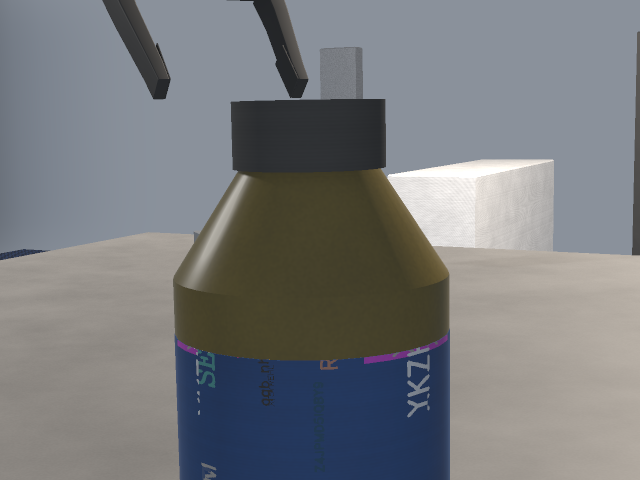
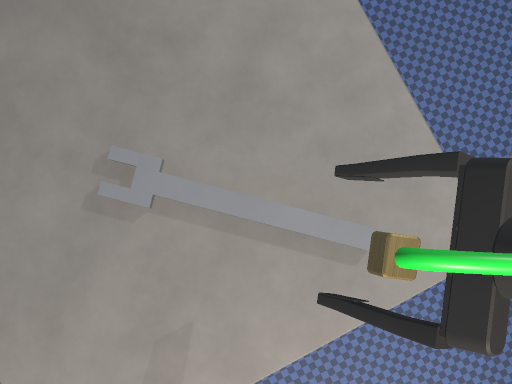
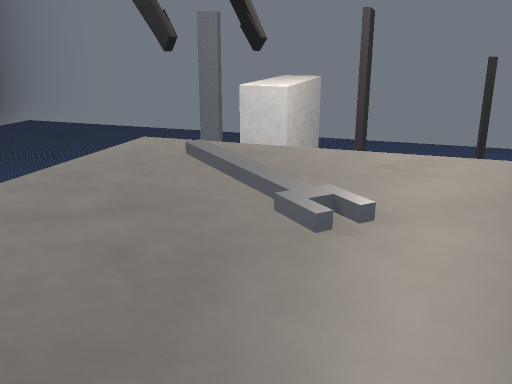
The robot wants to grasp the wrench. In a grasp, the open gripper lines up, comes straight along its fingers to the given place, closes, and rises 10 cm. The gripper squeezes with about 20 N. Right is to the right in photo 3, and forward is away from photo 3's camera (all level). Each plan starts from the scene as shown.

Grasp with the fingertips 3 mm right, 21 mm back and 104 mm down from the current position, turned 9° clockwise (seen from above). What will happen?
The fingers miss it, and close on air.

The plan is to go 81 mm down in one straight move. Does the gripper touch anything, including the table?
No.
